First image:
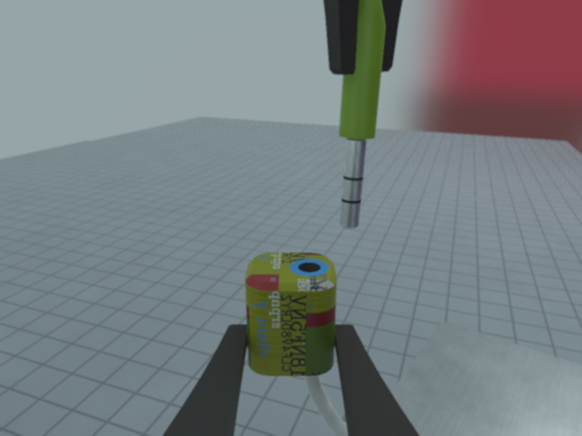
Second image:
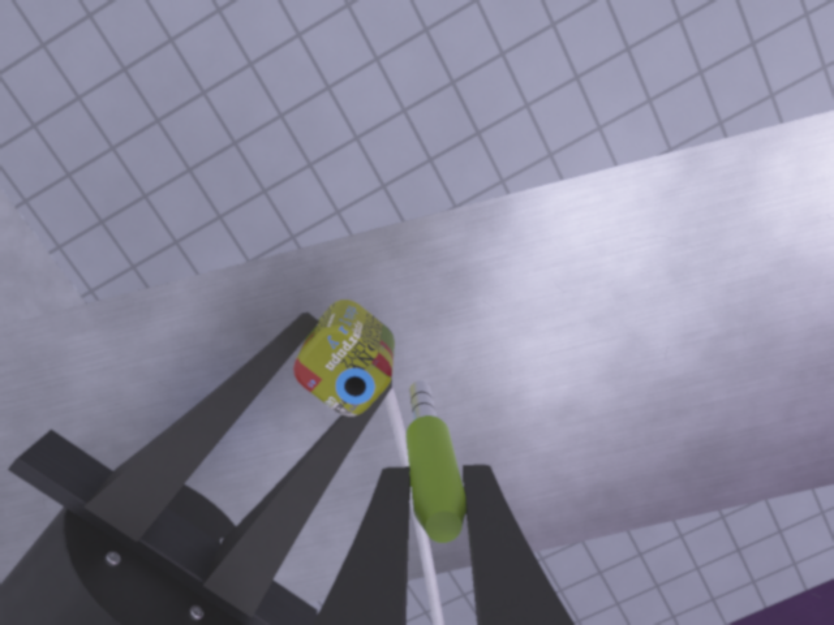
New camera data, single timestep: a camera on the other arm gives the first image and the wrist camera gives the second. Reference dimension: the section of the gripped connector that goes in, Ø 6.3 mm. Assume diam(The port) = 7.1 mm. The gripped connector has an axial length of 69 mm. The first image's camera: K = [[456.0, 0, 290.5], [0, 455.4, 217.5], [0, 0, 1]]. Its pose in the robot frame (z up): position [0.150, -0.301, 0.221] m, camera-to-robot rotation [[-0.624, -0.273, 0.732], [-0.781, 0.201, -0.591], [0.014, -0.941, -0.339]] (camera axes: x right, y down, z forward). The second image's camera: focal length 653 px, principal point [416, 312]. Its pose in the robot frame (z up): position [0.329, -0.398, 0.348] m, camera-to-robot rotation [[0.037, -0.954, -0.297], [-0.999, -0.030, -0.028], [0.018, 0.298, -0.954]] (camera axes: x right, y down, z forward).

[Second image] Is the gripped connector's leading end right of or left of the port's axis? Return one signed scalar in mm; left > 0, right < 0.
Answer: -20

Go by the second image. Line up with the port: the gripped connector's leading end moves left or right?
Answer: left

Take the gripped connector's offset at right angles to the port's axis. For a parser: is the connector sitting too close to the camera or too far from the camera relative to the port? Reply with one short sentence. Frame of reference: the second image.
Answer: It is too close to the camera.

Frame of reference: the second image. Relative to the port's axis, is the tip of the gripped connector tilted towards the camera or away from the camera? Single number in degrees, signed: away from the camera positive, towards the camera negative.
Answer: +1

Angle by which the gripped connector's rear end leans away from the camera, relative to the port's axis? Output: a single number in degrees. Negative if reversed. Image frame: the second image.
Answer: -1

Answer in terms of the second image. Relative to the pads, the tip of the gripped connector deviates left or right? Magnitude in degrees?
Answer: left, 4 degrees

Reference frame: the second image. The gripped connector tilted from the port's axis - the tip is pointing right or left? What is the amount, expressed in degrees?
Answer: left, 3 degrees

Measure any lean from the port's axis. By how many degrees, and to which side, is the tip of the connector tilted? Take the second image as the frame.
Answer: 3° to the left

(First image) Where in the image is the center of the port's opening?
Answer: [309, 267]

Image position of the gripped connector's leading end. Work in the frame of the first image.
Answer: [349, 227]

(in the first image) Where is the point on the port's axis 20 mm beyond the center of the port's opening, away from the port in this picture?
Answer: [310, 205]

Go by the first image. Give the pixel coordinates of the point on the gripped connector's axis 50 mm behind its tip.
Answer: [362, 69]

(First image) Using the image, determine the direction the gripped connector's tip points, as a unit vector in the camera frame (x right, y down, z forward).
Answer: [-0.04, 0.95, 0.30]

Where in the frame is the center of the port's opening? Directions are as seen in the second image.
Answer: [355, 386]

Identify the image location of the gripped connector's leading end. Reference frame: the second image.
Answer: [419, 389]

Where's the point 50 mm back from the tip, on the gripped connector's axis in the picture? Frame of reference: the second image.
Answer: [434, 476]

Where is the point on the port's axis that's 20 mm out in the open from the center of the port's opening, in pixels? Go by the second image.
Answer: [349, 414]

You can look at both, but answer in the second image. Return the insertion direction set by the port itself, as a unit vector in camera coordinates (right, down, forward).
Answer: [-0.01, -0.29, 0.96]

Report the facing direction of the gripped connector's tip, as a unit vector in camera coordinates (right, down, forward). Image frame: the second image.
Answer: [-0.07, -0.28, 0.96]

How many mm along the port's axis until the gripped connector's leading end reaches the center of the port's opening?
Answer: 8 mm

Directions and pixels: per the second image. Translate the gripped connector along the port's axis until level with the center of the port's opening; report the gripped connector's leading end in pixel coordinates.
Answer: [419, 379]

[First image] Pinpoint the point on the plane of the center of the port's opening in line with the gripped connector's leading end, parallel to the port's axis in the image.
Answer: [348, 248]
